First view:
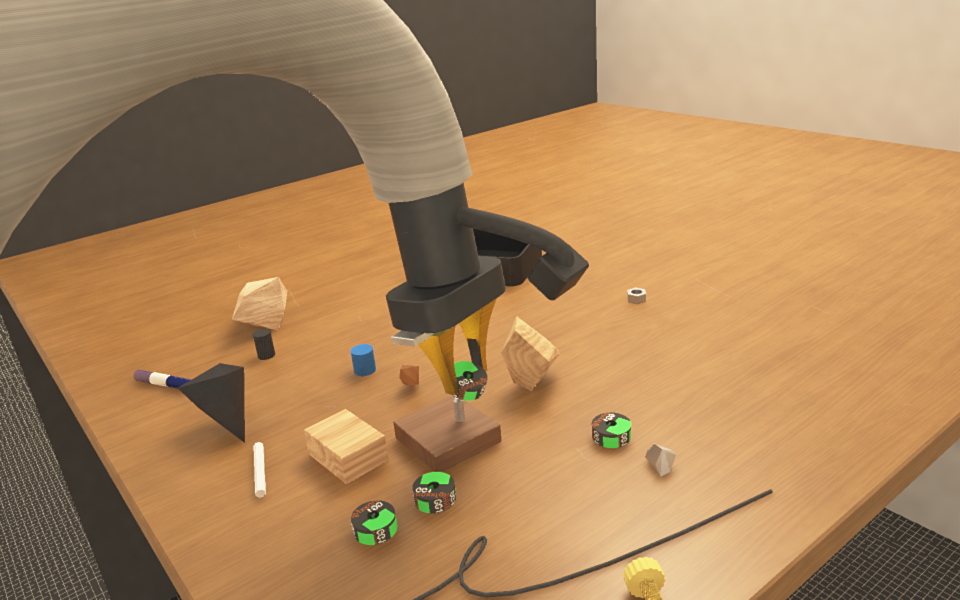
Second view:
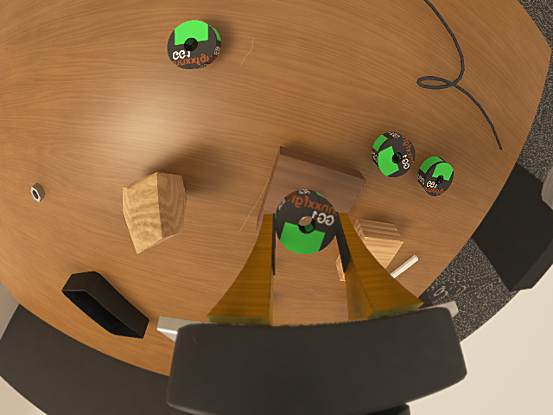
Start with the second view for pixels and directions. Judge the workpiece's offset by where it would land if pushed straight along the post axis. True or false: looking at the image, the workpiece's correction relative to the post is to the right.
False
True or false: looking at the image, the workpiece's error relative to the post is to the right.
True
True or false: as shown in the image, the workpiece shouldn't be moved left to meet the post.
False
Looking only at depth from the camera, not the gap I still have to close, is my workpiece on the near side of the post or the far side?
It's on the near side.
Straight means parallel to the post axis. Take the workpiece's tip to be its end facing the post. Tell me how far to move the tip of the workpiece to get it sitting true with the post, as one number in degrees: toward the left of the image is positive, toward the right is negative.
-4.3°
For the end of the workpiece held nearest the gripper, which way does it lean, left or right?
right
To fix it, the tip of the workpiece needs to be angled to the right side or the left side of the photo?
It needs to be angled to the right side.
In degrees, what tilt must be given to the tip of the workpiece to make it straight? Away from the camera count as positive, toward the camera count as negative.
-20.8°
